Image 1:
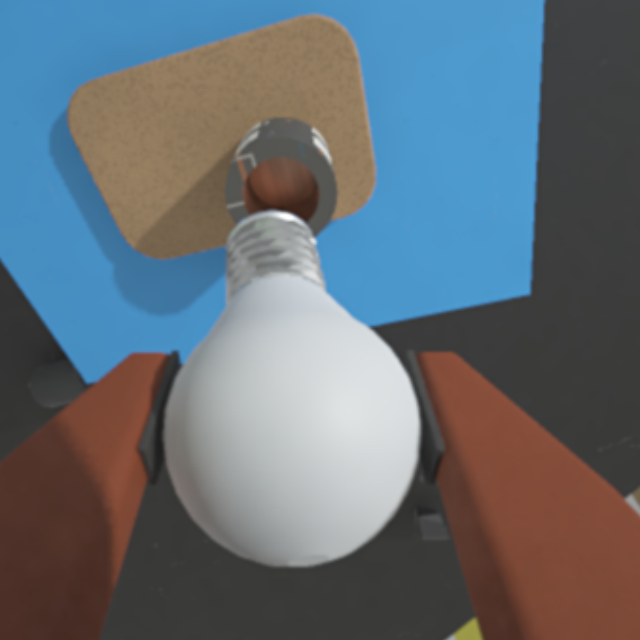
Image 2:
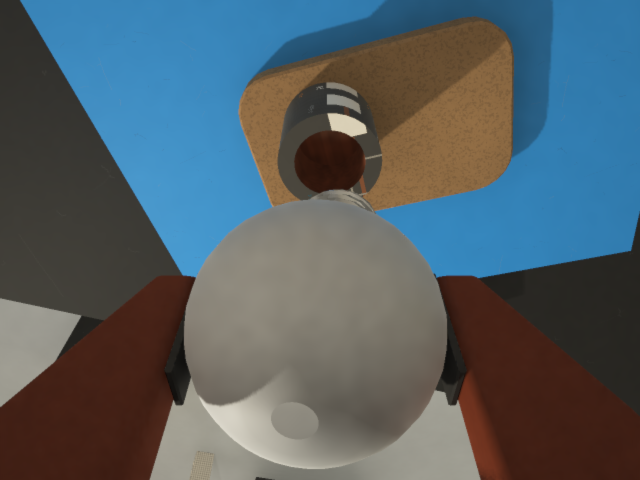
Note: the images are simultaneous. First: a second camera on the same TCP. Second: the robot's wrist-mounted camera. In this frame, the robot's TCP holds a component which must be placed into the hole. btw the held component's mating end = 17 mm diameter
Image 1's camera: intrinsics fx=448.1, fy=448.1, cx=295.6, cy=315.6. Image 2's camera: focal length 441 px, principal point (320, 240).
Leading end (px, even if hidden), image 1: (270, 246)
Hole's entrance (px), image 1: (281, 196)
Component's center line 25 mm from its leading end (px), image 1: (283, 353)
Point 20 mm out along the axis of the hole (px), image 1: (278, 230)
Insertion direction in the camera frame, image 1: [0.00, -0.56, 0.83]
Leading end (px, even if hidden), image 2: (338, 226)
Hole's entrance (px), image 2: (329, 164)
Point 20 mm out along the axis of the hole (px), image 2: (331, 206)
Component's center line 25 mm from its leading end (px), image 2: (325, 283)
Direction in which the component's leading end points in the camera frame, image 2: [0.12, -0.38, 0.92]
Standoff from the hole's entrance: 28 mm
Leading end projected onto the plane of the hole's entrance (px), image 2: (334, 164)
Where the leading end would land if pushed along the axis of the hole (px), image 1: (275, 195)
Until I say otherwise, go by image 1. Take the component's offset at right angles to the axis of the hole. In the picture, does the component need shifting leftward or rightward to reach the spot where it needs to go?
It needs shifting rightward.
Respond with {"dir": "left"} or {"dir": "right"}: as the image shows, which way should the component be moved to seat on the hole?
{"dir": "right"}
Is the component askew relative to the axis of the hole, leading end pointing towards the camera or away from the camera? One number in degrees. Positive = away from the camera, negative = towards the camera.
-14
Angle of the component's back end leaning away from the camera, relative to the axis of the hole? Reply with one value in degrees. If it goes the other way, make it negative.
14
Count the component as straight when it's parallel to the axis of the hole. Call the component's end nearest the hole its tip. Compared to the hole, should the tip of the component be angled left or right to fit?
Right.
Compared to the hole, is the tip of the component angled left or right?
Left.
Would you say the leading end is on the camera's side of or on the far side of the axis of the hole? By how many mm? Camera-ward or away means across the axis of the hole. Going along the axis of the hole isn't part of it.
0 mm
